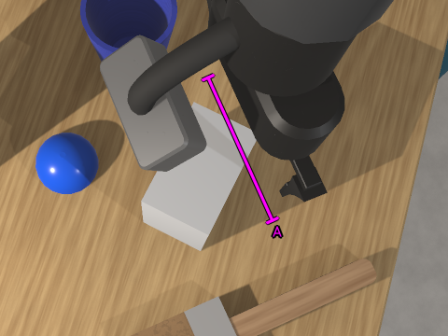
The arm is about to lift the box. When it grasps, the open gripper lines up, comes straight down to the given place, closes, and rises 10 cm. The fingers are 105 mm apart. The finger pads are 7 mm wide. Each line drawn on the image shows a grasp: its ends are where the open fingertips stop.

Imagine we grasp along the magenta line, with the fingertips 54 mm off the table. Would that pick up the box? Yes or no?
No
